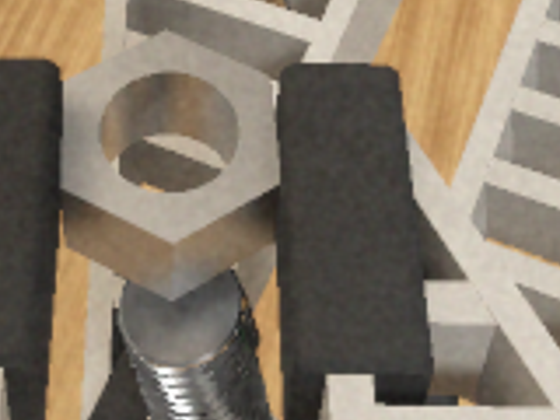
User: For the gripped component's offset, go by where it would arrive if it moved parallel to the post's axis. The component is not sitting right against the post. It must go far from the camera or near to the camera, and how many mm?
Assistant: Near to the camera, by 6 mm.
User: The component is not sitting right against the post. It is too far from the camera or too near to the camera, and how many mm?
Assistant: Too far from the camera, by 6 mm.
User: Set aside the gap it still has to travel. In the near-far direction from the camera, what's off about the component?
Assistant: It's too far from the camera.
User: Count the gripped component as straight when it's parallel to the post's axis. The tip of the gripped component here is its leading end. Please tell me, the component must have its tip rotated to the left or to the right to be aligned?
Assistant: To the right.
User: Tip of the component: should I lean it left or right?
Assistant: Right.
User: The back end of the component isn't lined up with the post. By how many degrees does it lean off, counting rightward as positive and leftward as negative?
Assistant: +8°
